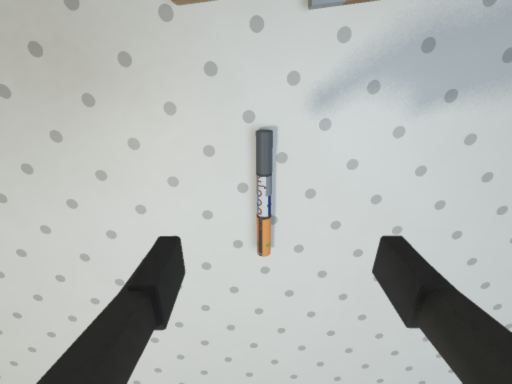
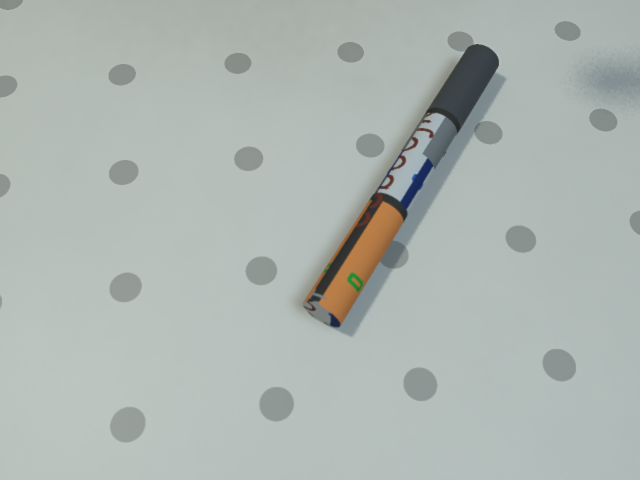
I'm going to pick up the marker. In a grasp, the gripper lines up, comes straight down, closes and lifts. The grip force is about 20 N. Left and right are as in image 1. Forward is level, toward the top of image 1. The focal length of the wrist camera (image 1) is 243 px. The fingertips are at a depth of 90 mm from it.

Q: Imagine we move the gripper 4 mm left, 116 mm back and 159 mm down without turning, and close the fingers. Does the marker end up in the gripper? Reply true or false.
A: true

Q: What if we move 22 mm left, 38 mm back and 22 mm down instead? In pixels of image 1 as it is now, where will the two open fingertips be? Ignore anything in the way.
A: [159, 287] and [298, 286]
